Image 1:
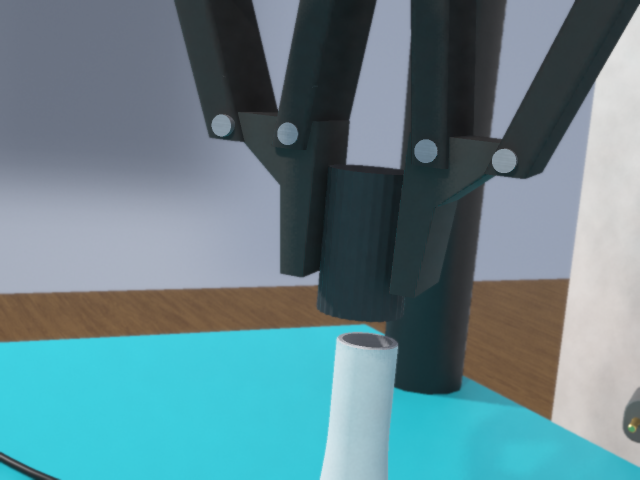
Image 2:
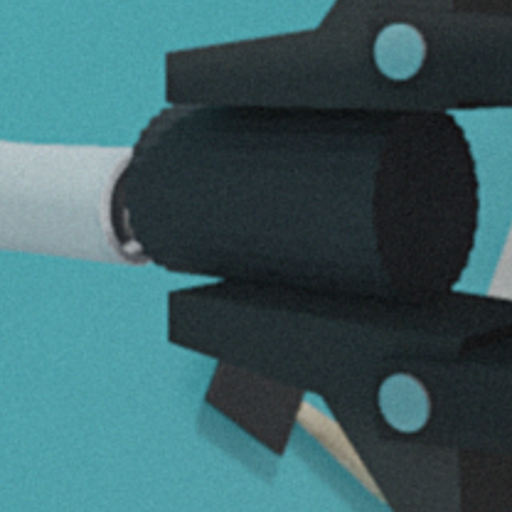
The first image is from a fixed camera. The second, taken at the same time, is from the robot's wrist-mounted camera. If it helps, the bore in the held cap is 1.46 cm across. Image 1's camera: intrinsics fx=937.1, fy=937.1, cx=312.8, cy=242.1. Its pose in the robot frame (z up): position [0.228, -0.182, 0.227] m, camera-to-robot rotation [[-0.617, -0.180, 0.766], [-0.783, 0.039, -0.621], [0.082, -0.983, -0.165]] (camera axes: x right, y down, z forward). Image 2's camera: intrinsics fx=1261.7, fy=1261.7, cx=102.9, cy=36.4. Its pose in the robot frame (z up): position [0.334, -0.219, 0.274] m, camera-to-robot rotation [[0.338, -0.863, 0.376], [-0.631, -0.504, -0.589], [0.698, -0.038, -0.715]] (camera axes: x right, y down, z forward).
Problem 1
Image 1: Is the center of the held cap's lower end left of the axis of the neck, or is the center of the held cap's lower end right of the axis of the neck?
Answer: Left
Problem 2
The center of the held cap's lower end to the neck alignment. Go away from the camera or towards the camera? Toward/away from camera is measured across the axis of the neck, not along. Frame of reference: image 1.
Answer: Towards
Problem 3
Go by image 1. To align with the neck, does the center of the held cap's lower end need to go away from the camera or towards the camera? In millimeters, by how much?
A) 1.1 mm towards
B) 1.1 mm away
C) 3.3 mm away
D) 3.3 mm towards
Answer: A
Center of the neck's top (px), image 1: [367, 340]
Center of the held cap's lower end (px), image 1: [359, 310]
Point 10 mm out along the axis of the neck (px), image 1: [371, 295]
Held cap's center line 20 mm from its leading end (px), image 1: [368, 219]
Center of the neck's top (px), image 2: [143, 207]
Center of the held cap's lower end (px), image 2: [184, 187]
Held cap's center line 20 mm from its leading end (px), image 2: [333, 196]
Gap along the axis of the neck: 6.0 mm
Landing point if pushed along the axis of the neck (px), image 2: [145, 184]
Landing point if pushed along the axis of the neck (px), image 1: [357, 337]
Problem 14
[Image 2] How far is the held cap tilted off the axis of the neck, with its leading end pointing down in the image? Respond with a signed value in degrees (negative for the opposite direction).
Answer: 0
